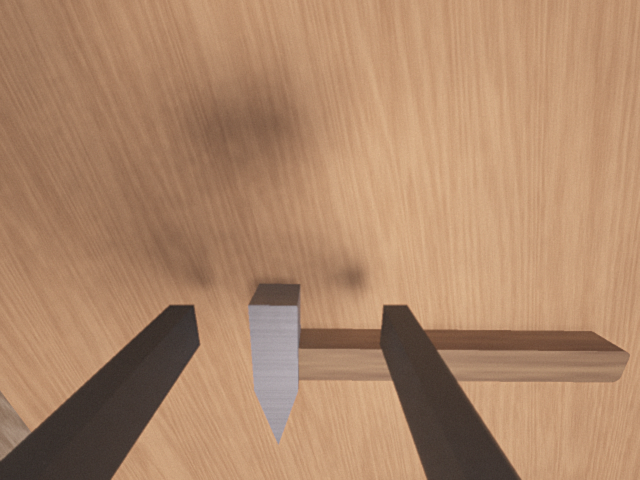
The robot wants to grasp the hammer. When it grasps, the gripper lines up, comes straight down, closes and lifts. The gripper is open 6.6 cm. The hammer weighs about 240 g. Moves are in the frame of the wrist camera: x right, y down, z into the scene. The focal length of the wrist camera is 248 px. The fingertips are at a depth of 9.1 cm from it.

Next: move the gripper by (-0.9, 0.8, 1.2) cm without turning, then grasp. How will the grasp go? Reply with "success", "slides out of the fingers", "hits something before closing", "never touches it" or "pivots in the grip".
never touches it
